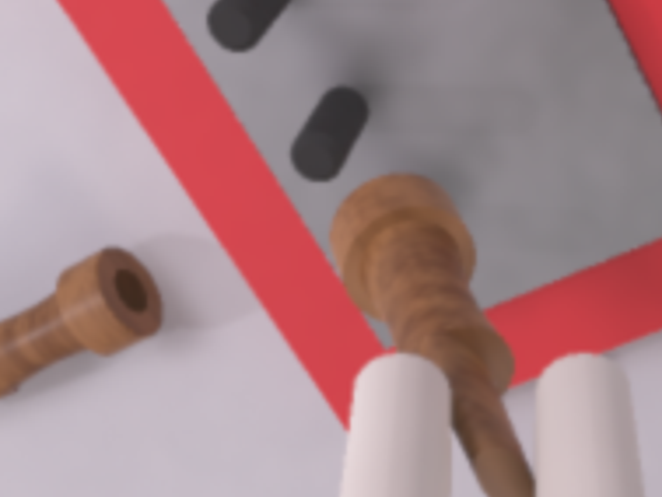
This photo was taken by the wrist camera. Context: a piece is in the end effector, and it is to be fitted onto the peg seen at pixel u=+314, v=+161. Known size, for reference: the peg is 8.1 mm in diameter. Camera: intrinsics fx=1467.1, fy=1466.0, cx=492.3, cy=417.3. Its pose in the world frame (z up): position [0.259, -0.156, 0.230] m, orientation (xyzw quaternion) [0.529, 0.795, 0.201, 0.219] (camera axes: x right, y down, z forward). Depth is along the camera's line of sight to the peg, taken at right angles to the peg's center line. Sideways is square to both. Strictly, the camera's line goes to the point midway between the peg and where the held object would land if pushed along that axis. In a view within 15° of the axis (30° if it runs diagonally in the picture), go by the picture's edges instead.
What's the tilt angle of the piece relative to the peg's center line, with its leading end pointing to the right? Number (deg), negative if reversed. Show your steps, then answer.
Leading end at (394, 231)
50 mm back along its center line: (496, 457)
If it were straight, that would be at (305, 439)
The difference has a component of 179.2 px to the right
At about 9.24 px/mm, that's 179.2 / 9.24 = 19.4 mm
Its back end leans asin(19.4 / 50) = 23° that way, so its leading end points to the left
Answer: -23
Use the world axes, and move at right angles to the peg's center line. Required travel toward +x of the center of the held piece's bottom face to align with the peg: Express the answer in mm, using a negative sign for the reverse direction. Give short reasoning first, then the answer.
Move to the right ≈ -14.2 mm, along [0.12, 0.99, 0.00]
Move away from the viewer ≈ 5.8 mm, along [0.99, -0.12, 0.00]
x: -14.2 × 0.12 + 5.8 × 0.99 = 4.0 mm
Answer: 4.0
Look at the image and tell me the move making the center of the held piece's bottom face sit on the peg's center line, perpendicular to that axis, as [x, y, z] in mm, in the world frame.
[4.1, -14.8, 0.0]
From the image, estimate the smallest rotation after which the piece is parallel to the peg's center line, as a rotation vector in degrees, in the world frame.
[24, 4, 0]
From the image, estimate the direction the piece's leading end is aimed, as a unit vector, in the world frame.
[0.07, -0.40, -0.91]
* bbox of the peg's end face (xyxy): [296, 143, 332, 178]
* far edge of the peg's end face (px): (307, 175)
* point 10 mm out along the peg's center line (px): (297, 190)
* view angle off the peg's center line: 28°
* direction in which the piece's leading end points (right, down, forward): [-0.27, -0.59, 0.76]
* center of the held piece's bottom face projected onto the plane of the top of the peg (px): (418, 175)
